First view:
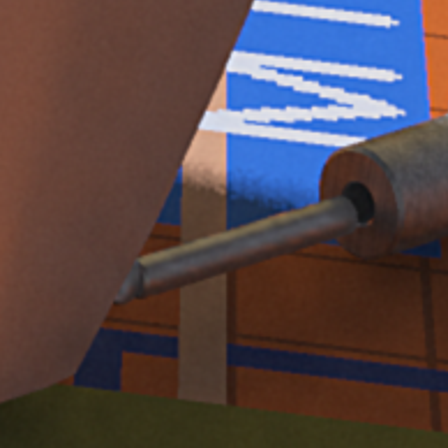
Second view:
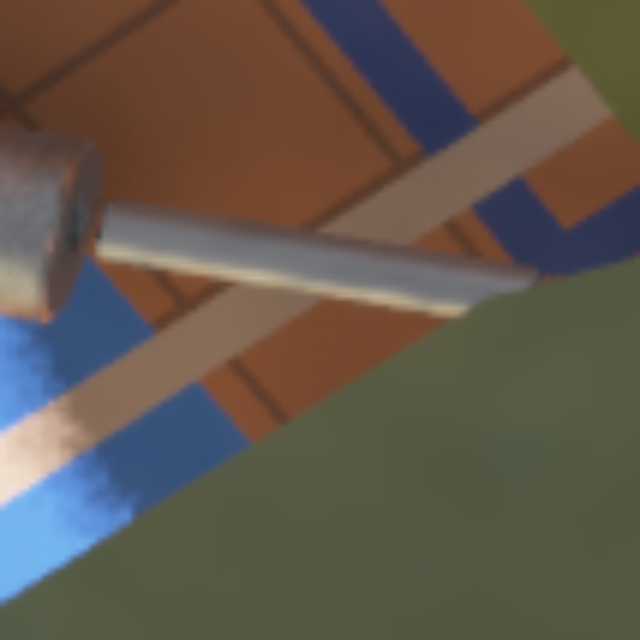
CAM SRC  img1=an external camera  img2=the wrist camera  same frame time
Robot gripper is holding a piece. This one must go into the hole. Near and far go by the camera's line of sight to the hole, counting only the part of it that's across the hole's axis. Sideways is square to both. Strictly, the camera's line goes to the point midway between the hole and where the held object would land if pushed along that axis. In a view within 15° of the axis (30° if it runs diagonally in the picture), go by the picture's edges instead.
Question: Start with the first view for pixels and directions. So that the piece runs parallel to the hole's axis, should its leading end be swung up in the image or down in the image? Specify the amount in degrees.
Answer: 0.5° up
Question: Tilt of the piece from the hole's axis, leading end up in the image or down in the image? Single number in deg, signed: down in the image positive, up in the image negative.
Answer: 0.5
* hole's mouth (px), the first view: [358, 203]
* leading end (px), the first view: [345, 214]
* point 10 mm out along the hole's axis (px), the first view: [274, 230]
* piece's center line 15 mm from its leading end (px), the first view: [219, 253]
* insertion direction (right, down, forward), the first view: [0.75, -0.19, 0.64]
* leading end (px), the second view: [102, 228]
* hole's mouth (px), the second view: [75, 230]
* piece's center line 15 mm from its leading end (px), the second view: [364, 270]
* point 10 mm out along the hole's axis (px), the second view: [251, 257]
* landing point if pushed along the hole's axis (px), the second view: [79, 224]
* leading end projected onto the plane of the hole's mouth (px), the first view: [356, 210]
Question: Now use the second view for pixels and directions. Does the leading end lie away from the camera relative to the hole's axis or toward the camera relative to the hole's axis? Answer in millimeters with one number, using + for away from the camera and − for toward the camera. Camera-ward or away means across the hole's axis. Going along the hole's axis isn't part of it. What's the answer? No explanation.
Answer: 0.6
